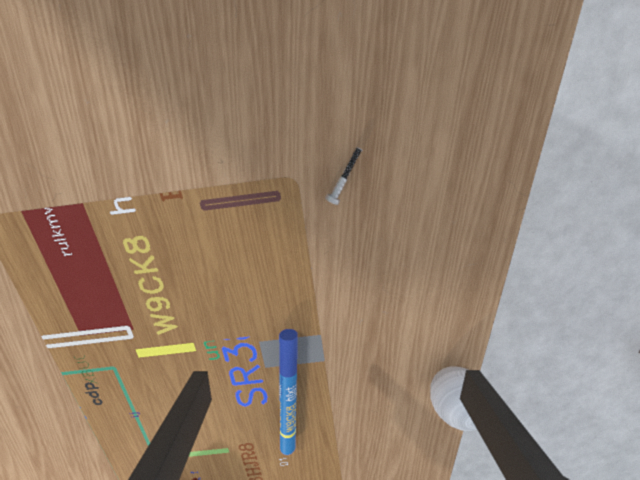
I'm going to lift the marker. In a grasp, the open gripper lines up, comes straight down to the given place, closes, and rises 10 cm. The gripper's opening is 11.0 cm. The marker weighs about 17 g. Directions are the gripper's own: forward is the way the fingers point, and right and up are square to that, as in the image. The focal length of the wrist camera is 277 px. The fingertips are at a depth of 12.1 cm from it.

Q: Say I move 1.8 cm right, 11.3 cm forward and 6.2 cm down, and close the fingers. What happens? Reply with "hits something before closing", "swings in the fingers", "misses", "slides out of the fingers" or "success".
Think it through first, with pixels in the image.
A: Open fingertips: (283, 335) and (406, 335)
Their height above the table: 0.6 cm
Way in: a finger hits the marker at (282, 349).
Answer: hits something before closing

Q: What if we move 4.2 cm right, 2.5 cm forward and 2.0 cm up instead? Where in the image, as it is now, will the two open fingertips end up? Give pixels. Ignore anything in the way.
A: (308, 313) and (526, 313)

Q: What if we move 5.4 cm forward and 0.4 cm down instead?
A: (242, 319) and (418, 319)

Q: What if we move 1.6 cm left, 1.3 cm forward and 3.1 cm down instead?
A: (195, 411) and (409, 409)

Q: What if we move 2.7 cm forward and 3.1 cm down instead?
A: (233, 389) and (428, 388)
